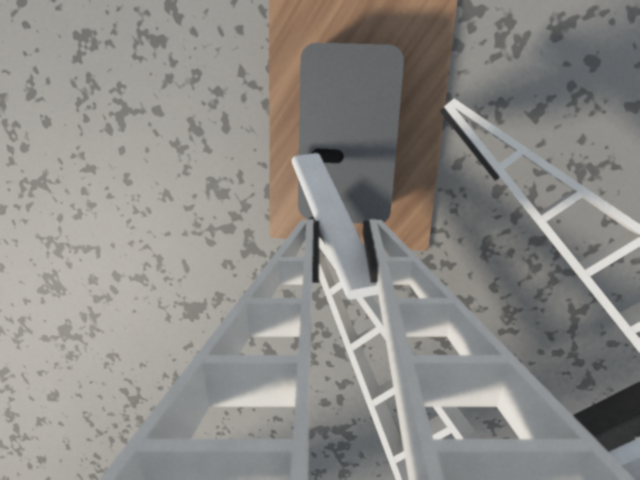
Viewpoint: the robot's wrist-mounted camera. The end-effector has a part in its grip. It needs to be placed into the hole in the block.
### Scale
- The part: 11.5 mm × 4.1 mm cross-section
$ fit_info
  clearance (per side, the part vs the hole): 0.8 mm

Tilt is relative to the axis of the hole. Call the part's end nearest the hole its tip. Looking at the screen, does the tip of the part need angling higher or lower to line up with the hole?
Lower
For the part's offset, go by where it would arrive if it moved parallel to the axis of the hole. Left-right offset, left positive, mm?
8 mm
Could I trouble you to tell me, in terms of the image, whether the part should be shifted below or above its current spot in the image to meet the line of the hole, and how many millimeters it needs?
Above, 1 mm
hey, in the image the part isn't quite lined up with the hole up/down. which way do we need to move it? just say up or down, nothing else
up
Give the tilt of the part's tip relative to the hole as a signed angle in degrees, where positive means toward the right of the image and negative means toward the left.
-23.6°
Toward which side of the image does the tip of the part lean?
Left
